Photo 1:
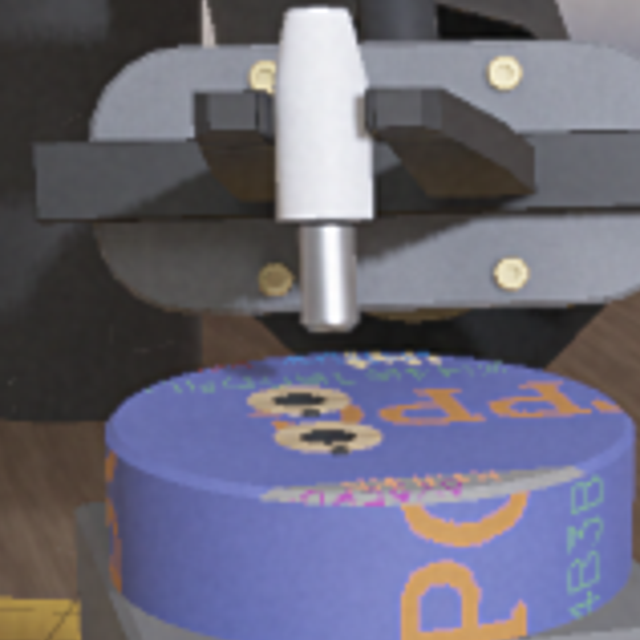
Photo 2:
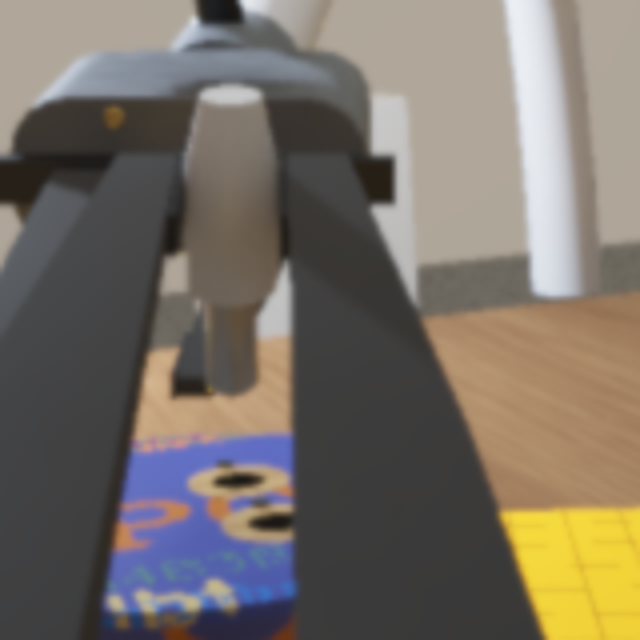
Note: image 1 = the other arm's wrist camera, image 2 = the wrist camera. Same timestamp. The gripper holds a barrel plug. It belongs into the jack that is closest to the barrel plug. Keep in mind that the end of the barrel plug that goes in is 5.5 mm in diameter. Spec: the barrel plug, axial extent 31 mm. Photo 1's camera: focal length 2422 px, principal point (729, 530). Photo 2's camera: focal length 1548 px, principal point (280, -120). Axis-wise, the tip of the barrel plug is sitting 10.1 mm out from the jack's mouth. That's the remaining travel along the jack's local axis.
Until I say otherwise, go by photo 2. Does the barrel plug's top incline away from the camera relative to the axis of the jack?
no
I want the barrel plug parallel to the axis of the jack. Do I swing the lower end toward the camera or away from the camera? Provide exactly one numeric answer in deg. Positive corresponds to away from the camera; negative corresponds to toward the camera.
-13
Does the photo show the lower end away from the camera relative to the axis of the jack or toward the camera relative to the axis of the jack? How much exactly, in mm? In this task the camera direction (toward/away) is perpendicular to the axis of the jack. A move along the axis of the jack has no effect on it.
3 mm toward
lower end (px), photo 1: (330, 330)
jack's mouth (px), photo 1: (328, 436)
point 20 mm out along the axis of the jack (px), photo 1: (325, 238)
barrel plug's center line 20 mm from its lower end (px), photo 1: (321, 127)
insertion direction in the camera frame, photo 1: [-0.04, 0.95, 0.32]
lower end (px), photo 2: (232, 388)
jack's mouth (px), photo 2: (238, 481)
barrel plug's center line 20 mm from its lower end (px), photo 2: (231, 201)
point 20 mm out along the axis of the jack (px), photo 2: (230, 285)
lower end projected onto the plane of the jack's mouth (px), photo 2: (236, 489)
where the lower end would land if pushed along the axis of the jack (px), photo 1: (331, 429)
